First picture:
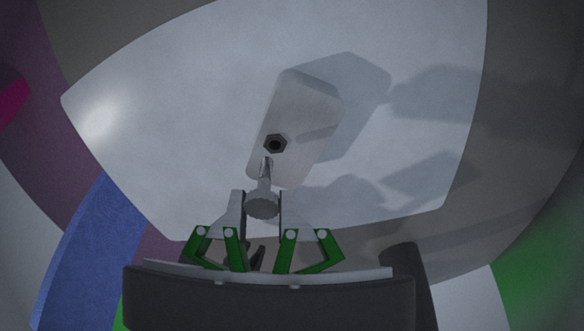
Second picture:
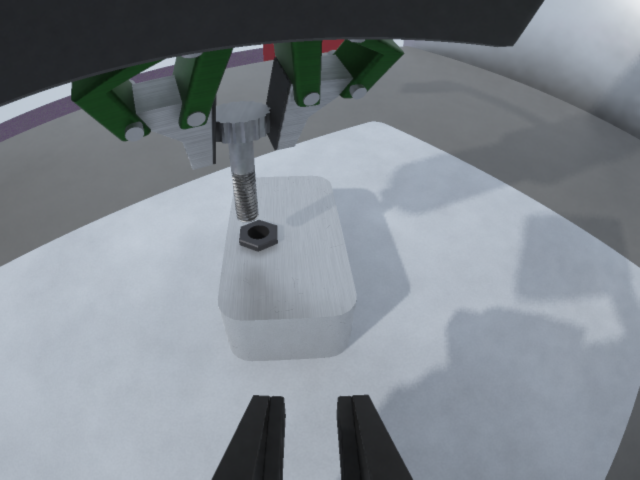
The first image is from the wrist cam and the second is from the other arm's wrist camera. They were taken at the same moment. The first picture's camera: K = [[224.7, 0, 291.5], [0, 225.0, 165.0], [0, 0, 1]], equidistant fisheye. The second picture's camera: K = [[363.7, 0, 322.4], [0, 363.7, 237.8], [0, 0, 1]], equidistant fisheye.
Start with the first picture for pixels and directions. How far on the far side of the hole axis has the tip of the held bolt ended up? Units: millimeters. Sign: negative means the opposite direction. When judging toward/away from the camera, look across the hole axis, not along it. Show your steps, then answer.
The first picture: tip at [267, 160], hole at [274, 145]
The second picture: tip at [247, 216], hole at [258, 232]
Let g be the gap along the axis, d the offset away from the first picture's camera, and s the offset to the right in the first picture
s ≈ -3.9 mm
In the first picture it looks 10.2 mm out along the axis: 0.6 g + 0.8 d + 0.02 s = 10.2
In the second picture it looks 5.8 mm out along the axis: 0.78 g - 0.62 d + 0.09 s = 5.8
Solving: g = 11.3 mm, d = 4.3 mm
=> 4.3
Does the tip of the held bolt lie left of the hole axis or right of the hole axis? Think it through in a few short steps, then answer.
Tip at [267, 160], hole at [274, 145]
Gap along the axis ≈ 11.4 mm
Pushed straight in, it lands at [268, 149]
Its miss has a component of 5.8 px left
Scale that way ≈ 1.49 px/mm
Offset = 5.8 / 1.49 = 3.9 mm
=> Left
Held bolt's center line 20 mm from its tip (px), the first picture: [264, 183]
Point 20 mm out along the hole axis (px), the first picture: [273, 165]
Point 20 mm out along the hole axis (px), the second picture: [254, 187]
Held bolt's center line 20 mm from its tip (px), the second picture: [242, 166]
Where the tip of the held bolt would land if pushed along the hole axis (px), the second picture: [250, 241]
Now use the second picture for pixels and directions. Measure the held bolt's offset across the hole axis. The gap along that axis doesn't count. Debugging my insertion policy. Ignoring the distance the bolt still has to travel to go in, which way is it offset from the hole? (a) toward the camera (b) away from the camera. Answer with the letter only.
a
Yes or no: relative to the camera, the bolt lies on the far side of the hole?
No
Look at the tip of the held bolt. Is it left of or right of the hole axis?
Left
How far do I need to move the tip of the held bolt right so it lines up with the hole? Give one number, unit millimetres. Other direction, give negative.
3.3
